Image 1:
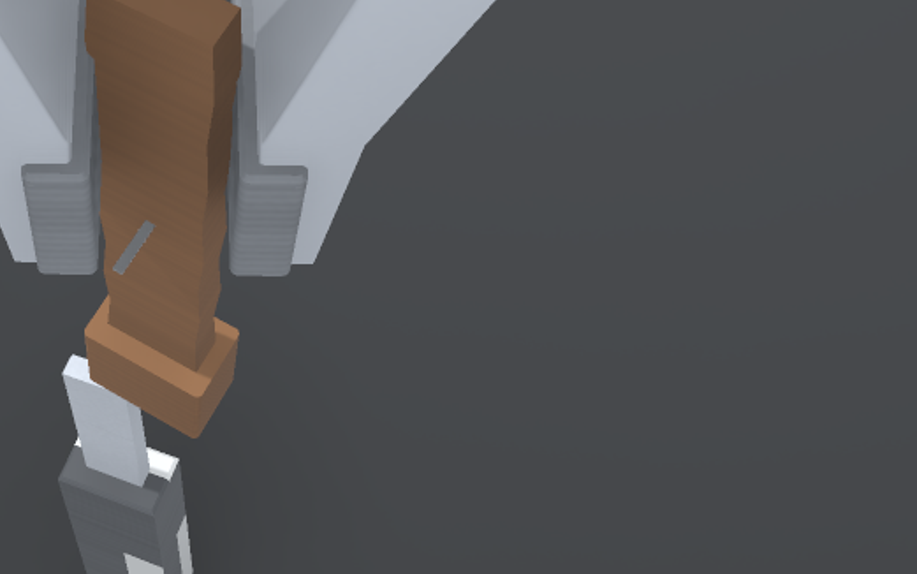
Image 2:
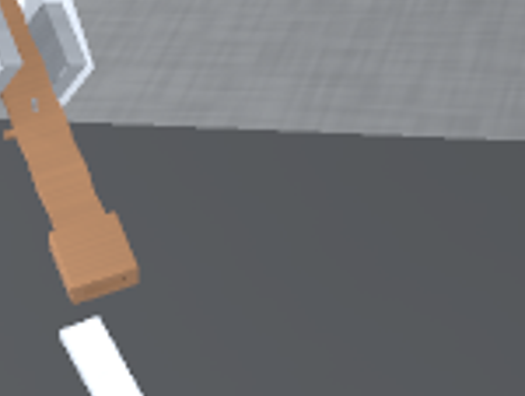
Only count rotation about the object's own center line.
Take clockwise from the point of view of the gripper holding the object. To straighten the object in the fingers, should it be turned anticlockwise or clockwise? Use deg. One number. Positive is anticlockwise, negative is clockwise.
30
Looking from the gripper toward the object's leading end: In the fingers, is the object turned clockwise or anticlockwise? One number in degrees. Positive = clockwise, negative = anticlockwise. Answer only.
30
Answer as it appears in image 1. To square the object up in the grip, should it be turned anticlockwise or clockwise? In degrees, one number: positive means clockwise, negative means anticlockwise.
-30
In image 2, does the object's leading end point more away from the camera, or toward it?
toward
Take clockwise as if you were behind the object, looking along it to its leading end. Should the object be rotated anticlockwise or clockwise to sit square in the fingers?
anticlockwise
